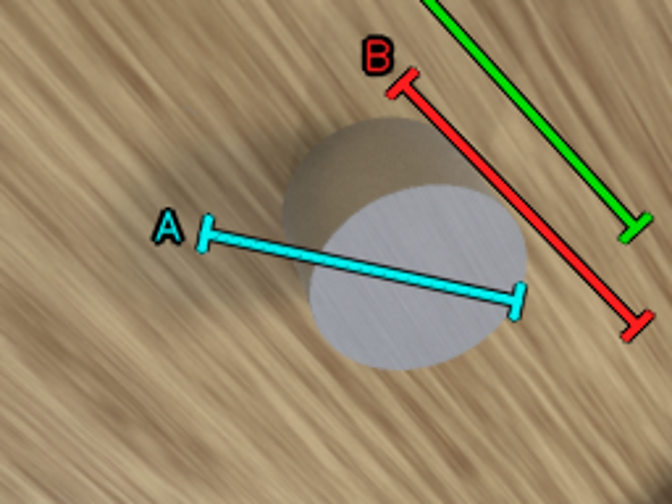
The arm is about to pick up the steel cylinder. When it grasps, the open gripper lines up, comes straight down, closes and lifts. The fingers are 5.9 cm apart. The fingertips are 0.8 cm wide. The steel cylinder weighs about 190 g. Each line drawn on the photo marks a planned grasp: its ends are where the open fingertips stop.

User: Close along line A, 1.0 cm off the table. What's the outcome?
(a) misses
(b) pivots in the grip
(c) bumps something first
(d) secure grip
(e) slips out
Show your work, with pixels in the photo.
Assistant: Open fingertips: (205, 233) and (517, 301)
Way in: clear.
The fingers overlap it by 1.8 cm from their tips.
Width at the pads: 3.1 cm
Once gripped, the pads press on it about 15° from head-on.
Weight: about 190 g
Center of mass: (394, 241), 0.8 cm horizontally from the middle of where it's gripped
The pads can hold that.
Answer: d
